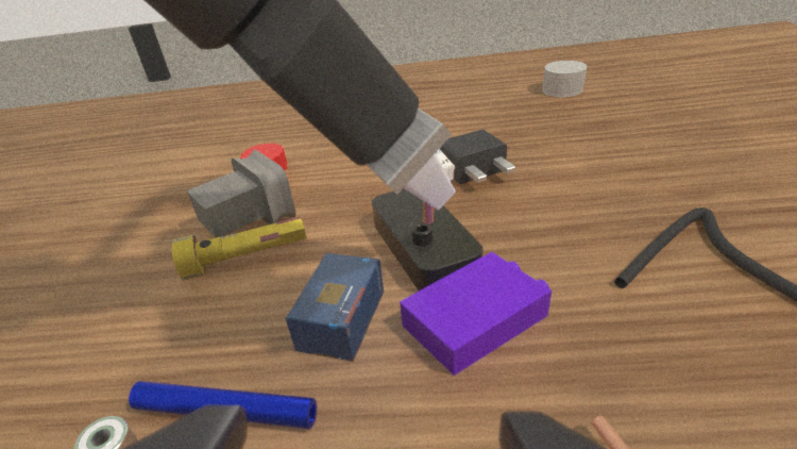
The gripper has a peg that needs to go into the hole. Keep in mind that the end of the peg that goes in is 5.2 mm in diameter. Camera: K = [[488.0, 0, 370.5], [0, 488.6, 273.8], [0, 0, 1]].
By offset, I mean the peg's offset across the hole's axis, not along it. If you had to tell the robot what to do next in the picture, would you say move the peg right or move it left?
I'd say move it left.
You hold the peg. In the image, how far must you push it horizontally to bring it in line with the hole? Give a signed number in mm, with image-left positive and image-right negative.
+3.4 mm
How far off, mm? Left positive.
-3.4 mm
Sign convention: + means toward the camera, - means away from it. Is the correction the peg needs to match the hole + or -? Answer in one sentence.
The correction is -.
